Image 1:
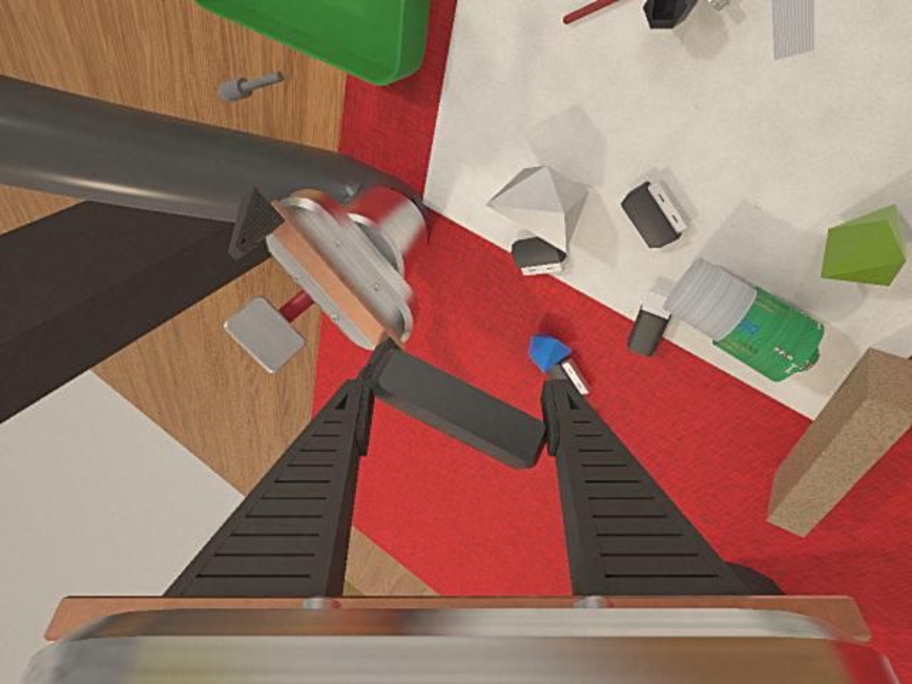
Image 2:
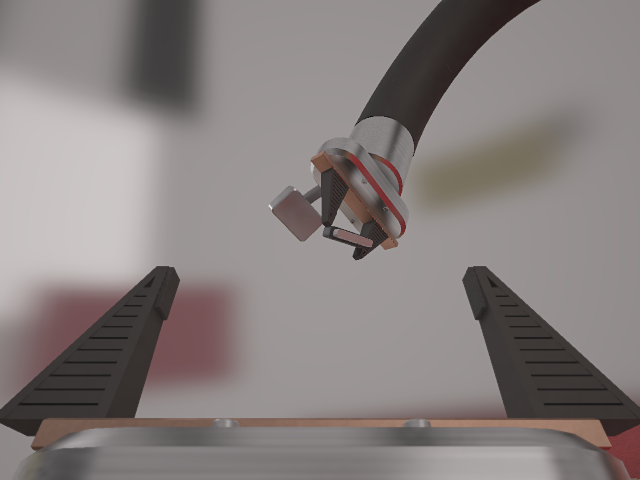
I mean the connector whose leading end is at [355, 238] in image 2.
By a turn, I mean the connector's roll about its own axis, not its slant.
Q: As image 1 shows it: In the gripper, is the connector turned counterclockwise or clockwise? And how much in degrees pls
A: 26° clockwise

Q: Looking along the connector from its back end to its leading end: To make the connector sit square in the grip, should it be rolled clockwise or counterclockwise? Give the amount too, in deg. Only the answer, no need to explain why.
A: 26° counterclockwise

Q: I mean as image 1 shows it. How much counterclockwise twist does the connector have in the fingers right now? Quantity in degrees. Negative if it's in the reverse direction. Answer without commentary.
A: -26

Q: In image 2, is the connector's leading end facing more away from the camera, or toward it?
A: toward
